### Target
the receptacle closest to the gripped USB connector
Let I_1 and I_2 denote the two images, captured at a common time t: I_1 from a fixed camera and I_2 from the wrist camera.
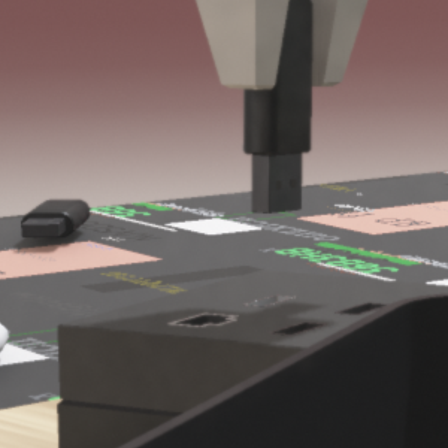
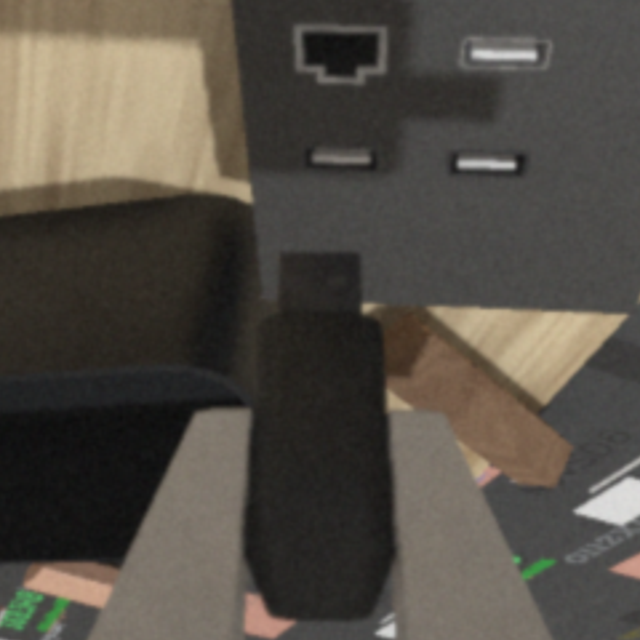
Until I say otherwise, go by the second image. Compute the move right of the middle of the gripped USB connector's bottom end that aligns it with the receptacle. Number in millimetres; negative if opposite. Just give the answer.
+2.1
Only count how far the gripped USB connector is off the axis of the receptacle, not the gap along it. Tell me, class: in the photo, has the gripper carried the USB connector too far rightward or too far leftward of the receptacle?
It has carried it too far leftward.
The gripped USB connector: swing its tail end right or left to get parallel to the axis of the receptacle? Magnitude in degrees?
Left, 4°
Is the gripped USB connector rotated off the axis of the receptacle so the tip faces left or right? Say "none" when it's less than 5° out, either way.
none
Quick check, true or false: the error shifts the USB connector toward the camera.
True
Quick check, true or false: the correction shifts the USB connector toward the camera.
False
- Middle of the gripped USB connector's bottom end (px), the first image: (276, 211)
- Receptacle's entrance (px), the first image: (298, 328)
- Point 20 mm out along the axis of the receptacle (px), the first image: (295, 233)
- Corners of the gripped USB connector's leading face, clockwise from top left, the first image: (250, 212), (284, 208), (302, 209), (268, 213)
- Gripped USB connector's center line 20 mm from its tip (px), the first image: (277, 114)
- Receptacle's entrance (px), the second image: (340, 159)
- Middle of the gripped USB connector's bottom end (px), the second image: (320, 260)
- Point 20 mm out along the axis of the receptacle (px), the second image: (334, 249)
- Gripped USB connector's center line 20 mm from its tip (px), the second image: (320, 379)
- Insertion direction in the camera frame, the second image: [0.07, -0.68, 0.73]
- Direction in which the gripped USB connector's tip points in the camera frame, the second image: [0.00, -0.69, 0.73]
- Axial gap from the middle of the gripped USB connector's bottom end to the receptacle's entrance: 24.8 mm
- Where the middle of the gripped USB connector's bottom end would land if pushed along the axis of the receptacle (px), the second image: (329, 145)
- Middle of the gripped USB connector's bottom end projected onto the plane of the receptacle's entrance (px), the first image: (279, 329)
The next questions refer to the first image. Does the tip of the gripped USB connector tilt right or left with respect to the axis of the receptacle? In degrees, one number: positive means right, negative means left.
-2
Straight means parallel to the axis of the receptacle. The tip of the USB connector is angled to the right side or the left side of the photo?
It is angled to the left side.
